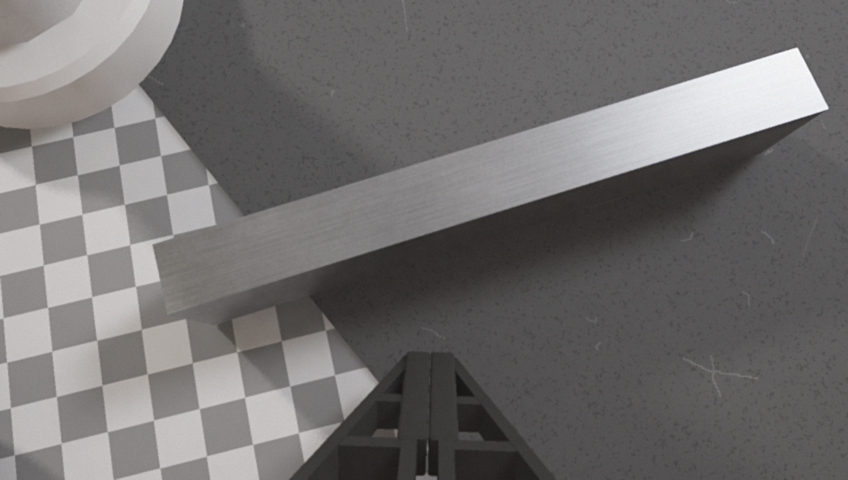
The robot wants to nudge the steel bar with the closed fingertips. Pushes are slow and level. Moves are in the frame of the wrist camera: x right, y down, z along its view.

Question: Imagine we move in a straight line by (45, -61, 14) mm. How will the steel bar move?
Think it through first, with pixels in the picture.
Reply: The push goes from (429, 367) to (585, 144).
In the picture, it goes mostly up.
The center of mass is at (491, 193). Projected to the push's height, it's at (489, 197).
The push's line passes right of the center of mass.
Pushing up, right of the center of mass, turns it counterclockwise.
Answer: It slides, and turns counterclockwise by about 10° (seen from above).
